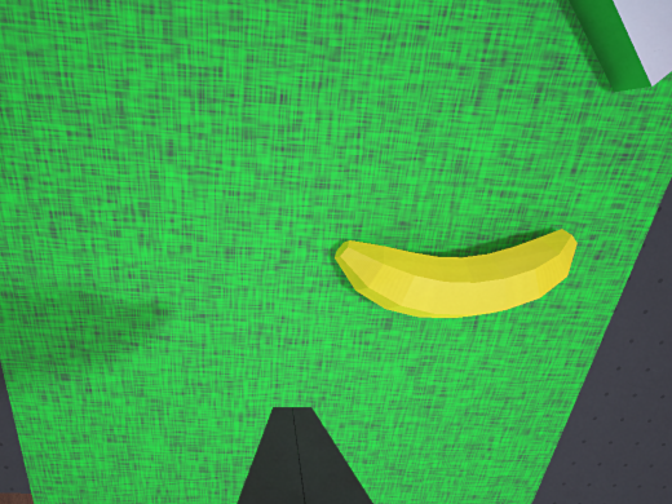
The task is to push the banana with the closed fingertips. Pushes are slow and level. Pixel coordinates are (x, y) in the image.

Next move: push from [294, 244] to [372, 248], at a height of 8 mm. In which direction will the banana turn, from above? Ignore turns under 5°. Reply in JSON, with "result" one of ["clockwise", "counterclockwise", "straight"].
{"result": "straight"}
